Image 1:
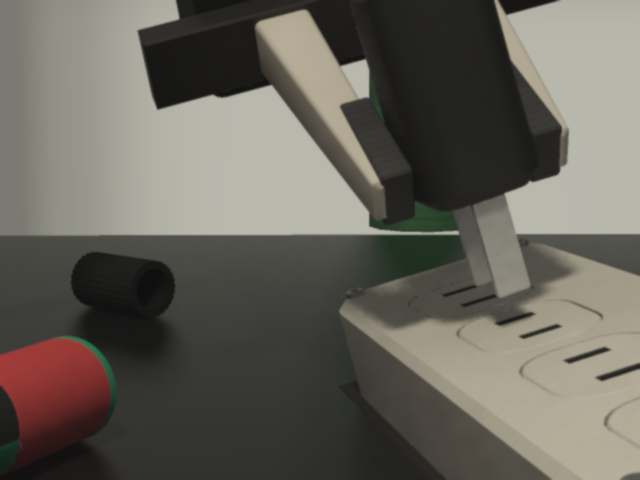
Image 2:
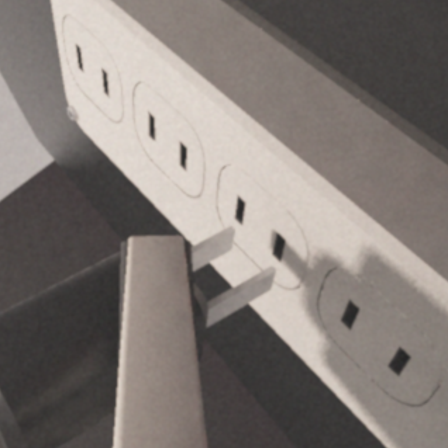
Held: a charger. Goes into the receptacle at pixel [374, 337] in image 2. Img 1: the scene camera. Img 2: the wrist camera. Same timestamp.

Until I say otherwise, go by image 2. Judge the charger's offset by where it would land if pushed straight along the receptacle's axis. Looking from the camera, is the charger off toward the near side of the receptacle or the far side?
Far side
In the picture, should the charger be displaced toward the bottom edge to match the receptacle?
Yes
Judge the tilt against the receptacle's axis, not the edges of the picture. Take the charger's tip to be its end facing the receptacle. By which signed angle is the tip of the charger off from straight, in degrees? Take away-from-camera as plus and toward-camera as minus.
+2°
